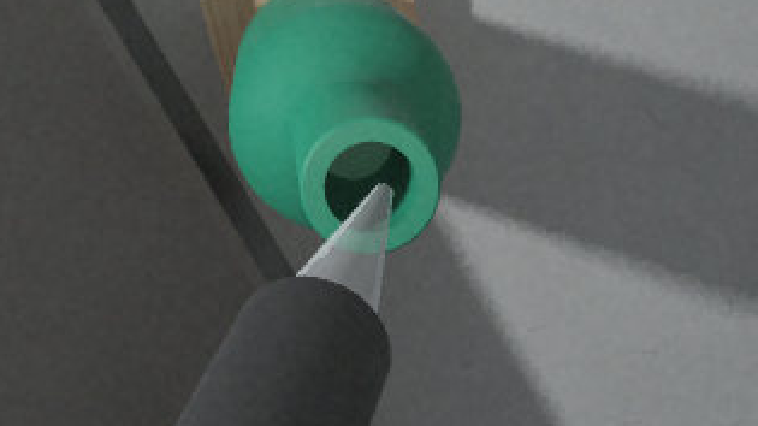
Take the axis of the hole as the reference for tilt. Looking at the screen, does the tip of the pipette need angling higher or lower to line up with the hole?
Lower
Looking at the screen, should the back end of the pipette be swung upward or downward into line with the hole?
upward
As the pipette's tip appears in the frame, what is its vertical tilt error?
Tip tilted up
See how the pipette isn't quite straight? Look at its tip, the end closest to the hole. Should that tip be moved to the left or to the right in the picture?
Left
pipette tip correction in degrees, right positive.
-16
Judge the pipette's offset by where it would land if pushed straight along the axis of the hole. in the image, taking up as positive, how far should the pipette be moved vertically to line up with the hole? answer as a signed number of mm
-1 mm
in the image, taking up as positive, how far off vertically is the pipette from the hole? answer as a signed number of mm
+1 mm
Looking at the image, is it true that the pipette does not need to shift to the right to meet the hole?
Yes
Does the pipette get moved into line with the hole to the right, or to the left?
left
